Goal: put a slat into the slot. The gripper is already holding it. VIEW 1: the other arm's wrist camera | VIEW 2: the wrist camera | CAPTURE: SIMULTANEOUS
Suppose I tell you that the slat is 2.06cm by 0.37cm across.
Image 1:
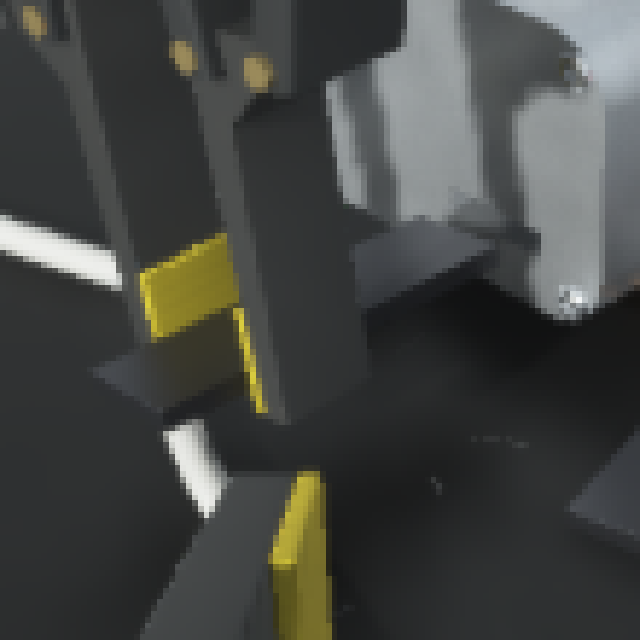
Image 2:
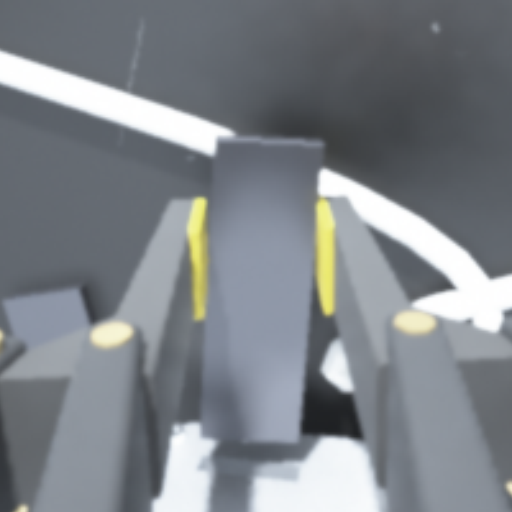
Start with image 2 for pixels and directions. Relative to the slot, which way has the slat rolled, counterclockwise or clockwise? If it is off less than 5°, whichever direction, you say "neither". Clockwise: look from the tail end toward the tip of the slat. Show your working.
Across its tip, its midline runs from (200, 434) to (297, 437)
Matched to the slot, that would run from (201, 428) to (297, 443)
So it's rolled about 10° counterclockwise
Answer: Counterclockwise
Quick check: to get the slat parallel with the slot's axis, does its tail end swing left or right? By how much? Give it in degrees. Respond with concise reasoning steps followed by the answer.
Tip at (249, 436)
50 mm back along its center line: (264, 212)
If it were straight, that would be at (250, 212)
The difference has a component of 13.8 px right
At about 5.17 px/mm, that's 13.8 / 5.17 = 2.7 mm
Its tail end leans asin(2.7 / 50) = 3° that way, so its tip points left
Answer: 3° left
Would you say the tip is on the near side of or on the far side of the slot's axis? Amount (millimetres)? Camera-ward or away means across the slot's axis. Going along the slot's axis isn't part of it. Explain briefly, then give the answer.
Image 2: tip at (249, 436), slot at (248, 468)
Image 1: tip at (460, 239), slot at (494, 221)
Let g be the gap along the axis, d the offset away from image 2's camera, and s the offset to the right in image 2
s ≈ 0.0 mm
In image 2 it looks 6.2 mm out along the axis: 0.77 g + 0.63 d = 6.2
In image 1 it looks 0.0 mm across the axis (down is positive): 0.87 d - 0.5 s = 0.0
Solving: g = 8.1 mm, d = 0.0 mm
Answer: 0.0 mm
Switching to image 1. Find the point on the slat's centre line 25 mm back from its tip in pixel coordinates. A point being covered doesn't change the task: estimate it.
(341, 297)
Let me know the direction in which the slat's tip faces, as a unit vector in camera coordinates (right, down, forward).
[0.73, -0.41, 0.55]
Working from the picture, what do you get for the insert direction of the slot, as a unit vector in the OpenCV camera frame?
[0.69, -0.41, 0.59]
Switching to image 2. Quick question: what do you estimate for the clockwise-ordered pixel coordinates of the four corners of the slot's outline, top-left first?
(202, 454), (300, 466), (298, 482), (196, 470)
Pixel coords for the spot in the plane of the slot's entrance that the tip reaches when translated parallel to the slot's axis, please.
(248, 468)
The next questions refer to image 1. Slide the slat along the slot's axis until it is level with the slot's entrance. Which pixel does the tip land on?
(494, 221)
